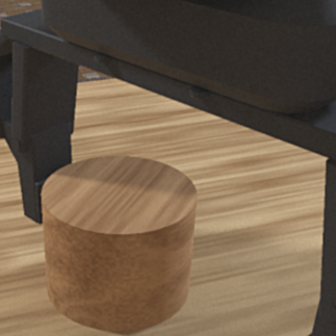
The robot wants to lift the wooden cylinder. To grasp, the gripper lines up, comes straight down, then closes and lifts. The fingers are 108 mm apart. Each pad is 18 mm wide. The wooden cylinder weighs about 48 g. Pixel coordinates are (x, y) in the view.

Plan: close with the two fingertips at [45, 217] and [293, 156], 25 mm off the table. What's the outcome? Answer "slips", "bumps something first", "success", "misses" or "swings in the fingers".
bumps something first
